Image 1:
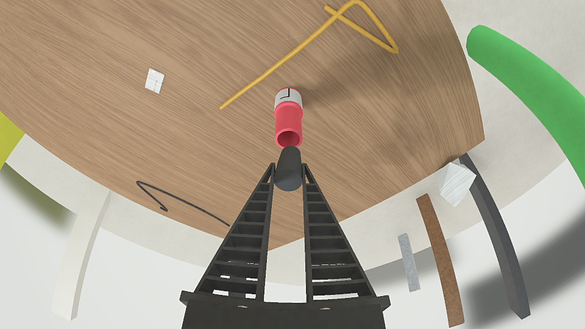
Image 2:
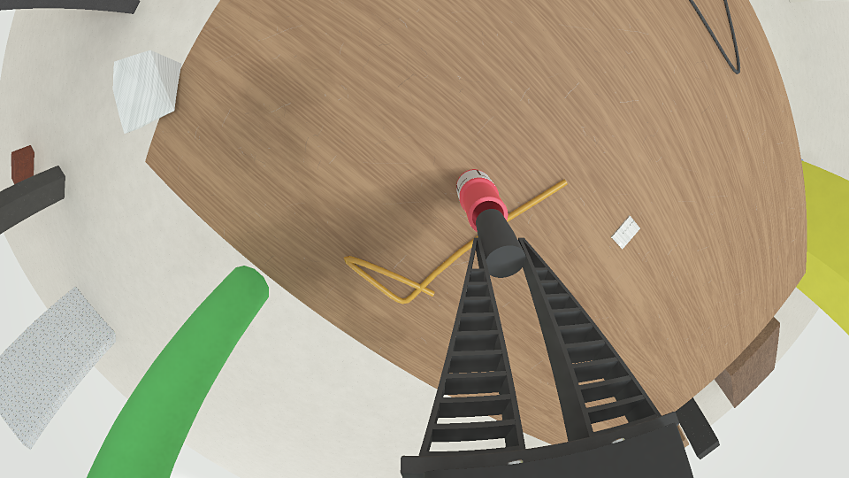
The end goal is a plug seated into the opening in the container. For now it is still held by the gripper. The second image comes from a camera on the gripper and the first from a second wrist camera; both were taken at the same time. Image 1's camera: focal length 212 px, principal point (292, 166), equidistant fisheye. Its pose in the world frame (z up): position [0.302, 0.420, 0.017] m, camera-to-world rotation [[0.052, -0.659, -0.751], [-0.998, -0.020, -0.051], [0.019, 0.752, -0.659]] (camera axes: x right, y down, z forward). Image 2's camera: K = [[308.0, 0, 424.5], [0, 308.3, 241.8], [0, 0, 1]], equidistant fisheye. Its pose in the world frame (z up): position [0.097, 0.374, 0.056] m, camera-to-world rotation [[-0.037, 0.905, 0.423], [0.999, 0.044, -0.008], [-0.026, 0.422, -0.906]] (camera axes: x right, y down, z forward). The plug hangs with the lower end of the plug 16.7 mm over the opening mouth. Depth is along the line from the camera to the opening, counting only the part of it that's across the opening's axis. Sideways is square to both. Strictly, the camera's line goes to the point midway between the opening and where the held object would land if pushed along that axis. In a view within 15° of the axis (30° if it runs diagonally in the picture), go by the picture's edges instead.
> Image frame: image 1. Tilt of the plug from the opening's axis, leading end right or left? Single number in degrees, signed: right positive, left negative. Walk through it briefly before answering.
Leading end at (290, 154)
30 mm back along its center line: (288, 174)
If it were straight, that would be at (291, 179)
The difference has a component of 2.6 px left
At about 1.22 px/mm, that's 2.6 / 1.22 = 2.1 mm
Its back end leans asin(2.1 / 30) = 4° that way, so its leading end points right
So: 4
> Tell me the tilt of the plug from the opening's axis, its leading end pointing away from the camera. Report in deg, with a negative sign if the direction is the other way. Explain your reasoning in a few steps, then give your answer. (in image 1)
If it were straight, the plug would be seen about 45° from end-on
It's seen about 33° from end-on
Its back end leans 45 - 33 = 12° closer to the camera, so its leading end points farther from the camera
So: 12
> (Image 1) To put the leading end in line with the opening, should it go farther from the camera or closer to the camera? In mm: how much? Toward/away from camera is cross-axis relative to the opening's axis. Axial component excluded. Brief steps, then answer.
Image 1: leading end at (290, 154), opening at (288, 139)
Image 2: leading end at (489, 221), opening at (488, 216)
Let g be the gap along the axis, d the offset away from image 1's camera, and s the offset to the right in image 1
s ≈ 2.0 mm
In image 1 it looks 13.3 mm out along the axis: 0.66 g + 0.75 d - 0.01 s = 13.3
In image 2 it looks 3.1 mm out along the axis: 0.38 g - 0.82 d - 0.43 s = 3.1
Solving: g = 16.8 mm, d = 3.0 mm
So: Closer, 3.0 mm
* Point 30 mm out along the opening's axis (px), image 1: (288, 162)
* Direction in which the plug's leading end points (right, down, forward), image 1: [0.05, -0.59, 0.81]
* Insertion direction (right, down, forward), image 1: [-0.02, -0.75, 0.66]
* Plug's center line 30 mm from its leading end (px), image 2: (501, 251)
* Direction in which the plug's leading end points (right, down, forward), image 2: [-0.05, -0.61, 0.79]
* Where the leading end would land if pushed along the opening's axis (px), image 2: (485, 212)
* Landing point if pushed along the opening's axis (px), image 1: (290, 141)
